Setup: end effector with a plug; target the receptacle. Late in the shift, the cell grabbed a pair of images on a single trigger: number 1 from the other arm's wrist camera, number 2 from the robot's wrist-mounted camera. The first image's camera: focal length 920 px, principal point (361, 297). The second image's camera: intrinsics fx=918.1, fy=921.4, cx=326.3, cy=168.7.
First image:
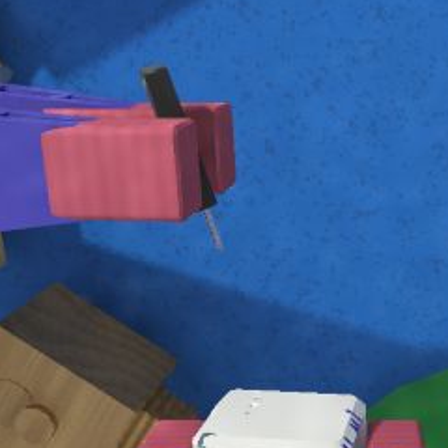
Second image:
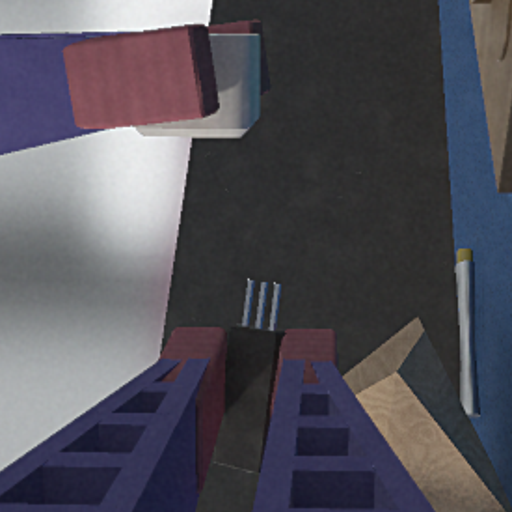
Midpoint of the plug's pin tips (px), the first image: (219, 246)
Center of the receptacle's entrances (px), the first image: (253, 405)
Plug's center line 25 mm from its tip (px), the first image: (162, 95)
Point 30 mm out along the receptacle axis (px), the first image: (241, 220)
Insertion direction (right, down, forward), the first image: [0.02, 0.94, 0.33]
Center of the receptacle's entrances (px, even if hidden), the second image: (211, 133)
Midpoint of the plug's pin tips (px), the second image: (264, 282)
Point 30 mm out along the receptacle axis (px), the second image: (212, 309)
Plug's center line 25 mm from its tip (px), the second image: (244, 439)
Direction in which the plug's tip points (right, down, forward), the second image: [0.12, -0.99, 0.10]
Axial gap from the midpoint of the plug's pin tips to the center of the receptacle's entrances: 23 mm
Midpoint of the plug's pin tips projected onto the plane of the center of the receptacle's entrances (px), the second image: (265, 139)
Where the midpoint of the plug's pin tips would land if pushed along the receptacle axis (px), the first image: (229, 378)
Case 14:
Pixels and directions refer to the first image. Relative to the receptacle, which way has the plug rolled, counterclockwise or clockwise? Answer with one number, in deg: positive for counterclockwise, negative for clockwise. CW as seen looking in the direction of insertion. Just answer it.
27
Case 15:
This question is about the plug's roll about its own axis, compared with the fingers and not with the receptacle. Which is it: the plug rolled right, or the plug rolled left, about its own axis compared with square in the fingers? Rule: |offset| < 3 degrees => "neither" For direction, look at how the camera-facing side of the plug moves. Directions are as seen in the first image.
Right
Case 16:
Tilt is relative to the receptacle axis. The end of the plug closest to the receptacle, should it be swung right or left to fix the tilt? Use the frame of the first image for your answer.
It should be swung left.
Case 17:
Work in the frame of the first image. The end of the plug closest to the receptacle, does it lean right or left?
It leans right.
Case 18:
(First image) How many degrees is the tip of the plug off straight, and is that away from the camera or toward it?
2°, away from the camera
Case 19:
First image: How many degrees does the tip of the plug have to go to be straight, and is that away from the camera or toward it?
2°, toward the camera
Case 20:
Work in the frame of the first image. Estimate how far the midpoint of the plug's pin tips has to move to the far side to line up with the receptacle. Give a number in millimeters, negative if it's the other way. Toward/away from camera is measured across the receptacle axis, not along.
-11
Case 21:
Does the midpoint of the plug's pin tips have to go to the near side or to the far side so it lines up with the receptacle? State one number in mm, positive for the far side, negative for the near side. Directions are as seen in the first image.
-11
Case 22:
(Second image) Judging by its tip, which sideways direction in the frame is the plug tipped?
Right
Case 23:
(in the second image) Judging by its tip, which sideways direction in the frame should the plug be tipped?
Left
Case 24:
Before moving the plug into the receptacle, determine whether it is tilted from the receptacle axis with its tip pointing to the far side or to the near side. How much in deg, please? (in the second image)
Far side, 14 degrees
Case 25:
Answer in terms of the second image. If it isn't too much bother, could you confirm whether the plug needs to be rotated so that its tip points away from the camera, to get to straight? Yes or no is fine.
No
